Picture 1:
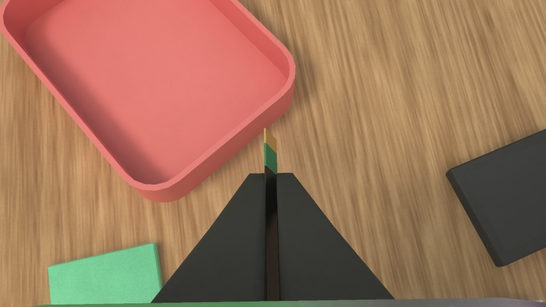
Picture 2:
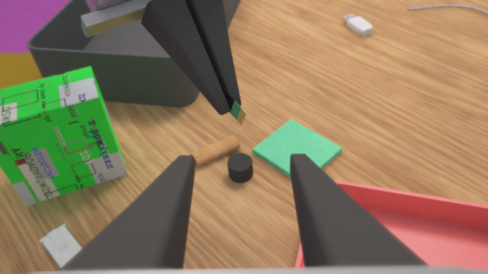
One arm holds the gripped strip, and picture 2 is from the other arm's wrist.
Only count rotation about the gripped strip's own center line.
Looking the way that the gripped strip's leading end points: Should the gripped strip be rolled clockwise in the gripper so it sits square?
Yes
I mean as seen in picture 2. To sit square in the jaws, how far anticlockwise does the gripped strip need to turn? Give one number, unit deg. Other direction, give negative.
22
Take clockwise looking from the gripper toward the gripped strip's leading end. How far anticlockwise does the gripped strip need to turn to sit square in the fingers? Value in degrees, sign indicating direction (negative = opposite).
-22
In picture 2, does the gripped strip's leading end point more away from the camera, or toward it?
Toward
